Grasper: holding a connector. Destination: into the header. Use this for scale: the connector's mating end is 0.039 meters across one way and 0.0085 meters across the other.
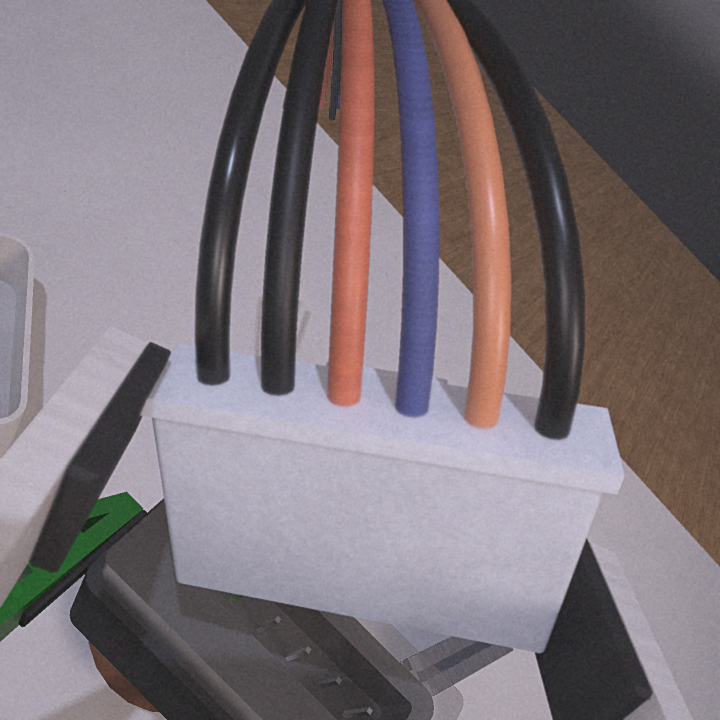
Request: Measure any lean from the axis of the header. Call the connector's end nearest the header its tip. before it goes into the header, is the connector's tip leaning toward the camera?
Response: no
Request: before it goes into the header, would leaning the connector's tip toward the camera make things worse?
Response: no
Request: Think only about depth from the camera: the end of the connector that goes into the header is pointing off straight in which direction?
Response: Away from the camera
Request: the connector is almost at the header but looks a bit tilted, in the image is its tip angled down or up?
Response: its tip is angled down.
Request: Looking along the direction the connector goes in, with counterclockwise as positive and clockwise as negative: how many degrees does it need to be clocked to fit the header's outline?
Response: -21°
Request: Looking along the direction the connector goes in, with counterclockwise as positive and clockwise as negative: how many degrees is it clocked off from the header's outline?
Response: 21°
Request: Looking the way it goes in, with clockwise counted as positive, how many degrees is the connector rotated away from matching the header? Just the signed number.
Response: -21
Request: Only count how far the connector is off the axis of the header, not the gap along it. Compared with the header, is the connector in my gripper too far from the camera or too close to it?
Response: It's too close to the camera.
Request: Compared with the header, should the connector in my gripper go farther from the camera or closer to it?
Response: It should go farther from the camera.
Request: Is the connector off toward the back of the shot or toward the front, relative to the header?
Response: Toward the front
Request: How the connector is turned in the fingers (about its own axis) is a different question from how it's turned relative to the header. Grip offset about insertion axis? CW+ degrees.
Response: +8°
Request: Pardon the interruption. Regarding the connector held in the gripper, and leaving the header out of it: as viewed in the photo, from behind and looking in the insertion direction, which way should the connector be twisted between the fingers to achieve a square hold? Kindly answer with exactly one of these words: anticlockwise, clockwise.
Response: anticlockwise
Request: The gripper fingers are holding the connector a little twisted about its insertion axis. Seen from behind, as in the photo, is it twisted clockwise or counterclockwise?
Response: Clockwise
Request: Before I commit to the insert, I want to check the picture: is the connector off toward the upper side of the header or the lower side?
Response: It's off toward the upper side in the picture.
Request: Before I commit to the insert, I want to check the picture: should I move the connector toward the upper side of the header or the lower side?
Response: Move it toward the lower side in the picture.
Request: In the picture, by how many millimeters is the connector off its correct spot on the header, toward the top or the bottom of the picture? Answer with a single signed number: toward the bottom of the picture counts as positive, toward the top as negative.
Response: -1.9 mm
